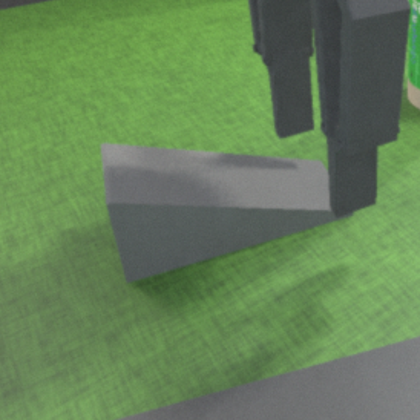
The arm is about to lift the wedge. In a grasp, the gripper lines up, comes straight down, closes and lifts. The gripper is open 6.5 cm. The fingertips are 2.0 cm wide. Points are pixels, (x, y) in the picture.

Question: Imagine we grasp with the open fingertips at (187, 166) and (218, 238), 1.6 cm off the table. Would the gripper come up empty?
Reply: No.
